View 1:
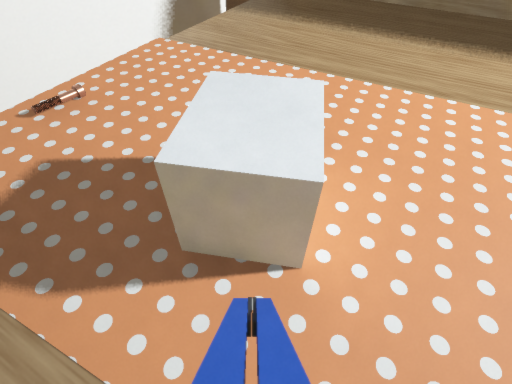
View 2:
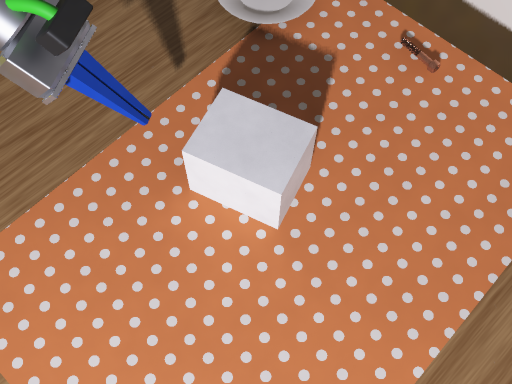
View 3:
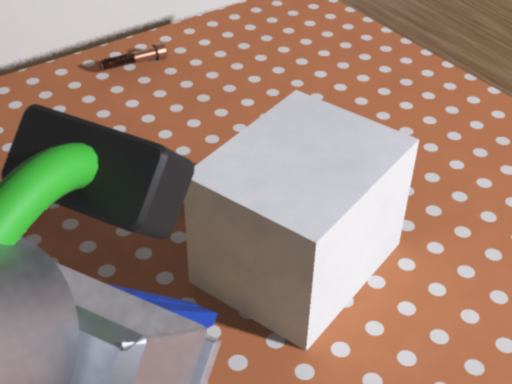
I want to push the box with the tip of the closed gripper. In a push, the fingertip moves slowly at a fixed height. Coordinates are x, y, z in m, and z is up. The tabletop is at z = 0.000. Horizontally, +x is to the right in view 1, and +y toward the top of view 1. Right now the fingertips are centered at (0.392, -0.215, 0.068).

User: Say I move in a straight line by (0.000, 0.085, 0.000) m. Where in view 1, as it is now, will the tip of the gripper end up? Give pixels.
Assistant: (253, 165)

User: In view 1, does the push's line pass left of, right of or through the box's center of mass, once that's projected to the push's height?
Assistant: Through it

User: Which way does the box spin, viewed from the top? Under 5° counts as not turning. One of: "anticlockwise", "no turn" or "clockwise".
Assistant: no turn

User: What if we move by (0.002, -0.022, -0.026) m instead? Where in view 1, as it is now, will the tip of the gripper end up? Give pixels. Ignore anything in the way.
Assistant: (255, 379)

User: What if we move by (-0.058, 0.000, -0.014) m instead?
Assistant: (119, 315)

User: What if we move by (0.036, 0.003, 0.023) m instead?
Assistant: (352, 268)

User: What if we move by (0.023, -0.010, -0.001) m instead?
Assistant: (311, 330)

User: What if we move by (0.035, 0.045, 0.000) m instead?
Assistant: (321, 217)

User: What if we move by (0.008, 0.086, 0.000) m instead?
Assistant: (267, 164)

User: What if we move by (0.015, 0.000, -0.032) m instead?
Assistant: (283, 330)
